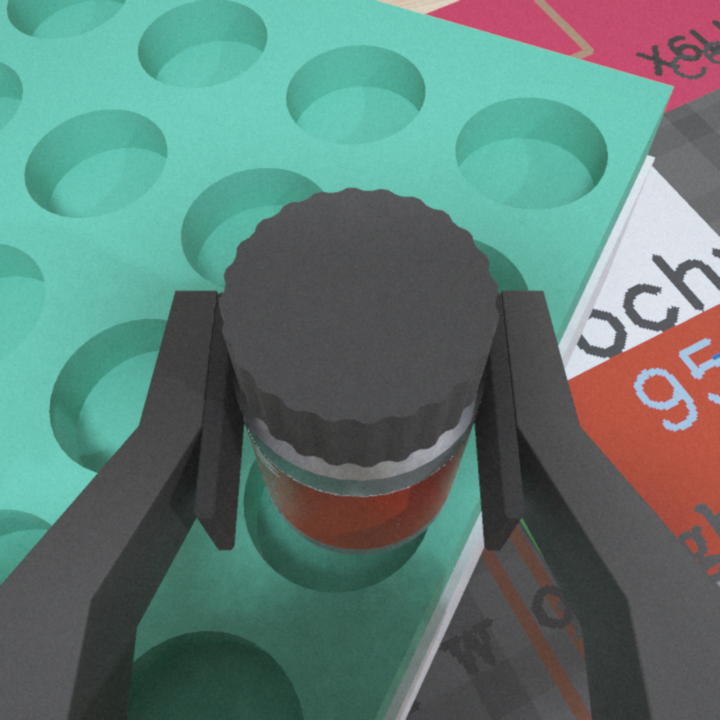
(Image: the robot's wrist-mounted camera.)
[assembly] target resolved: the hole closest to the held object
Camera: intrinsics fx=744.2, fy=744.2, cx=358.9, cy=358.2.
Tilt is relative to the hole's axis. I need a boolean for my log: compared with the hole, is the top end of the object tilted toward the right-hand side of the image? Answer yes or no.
yes
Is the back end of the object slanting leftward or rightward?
It slants rightward.
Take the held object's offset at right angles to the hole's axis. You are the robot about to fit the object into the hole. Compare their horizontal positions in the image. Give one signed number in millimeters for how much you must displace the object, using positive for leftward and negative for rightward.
+4.6 mm
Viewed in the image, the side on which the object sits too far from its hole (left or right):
Right
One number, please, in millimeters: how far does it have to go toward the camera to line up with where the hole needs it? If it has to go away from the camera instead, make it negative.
+1.2 mm
